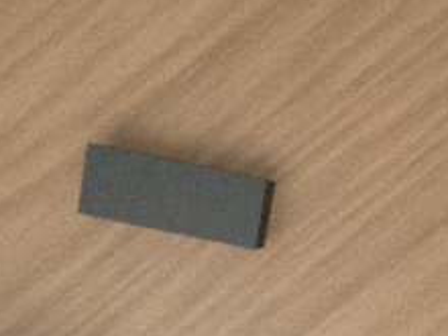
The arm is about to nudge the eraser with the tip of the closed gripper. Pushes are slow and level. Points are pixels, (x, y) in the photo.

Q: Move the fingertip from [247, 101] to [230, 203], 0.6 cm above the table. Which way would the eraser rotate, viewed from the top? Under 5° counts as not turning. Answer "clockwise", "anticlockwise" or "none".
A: clockwise
